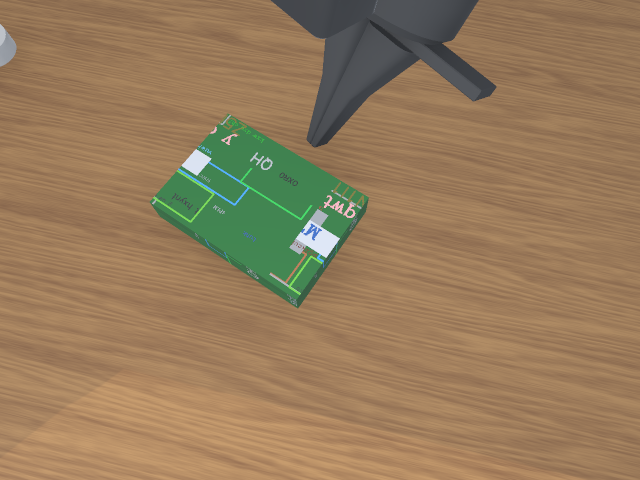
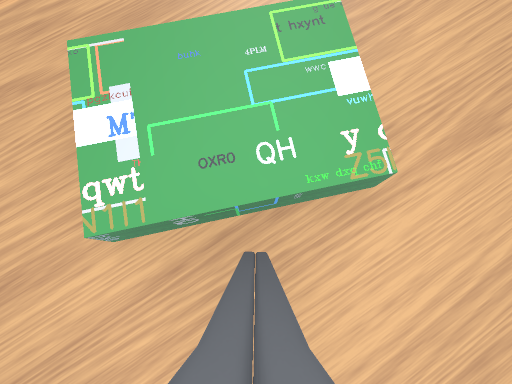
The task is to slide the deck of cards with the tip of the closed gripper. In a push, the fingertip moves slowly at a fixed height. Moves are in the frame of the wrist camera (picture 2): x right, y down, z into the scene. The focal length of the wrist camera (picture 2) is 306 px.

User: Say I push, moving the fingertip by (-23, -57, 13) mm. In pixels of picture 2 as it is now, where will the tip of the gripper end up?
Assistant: (191, 103)

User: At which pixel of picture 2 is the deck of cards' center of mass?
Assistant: (226, 116)

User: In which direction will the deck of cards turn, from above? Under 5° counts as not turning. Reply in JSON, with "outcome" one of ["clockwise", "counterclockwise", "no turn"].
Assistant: {"outcome": "clockwise"}

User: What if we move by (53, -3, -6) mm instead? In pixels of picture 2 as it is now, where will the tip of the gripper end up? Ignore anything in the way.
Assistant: (427, 261)

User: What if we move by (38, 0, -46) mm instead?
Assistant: (472, 330)

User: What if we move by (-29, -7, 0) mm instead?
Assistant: (165, 243)
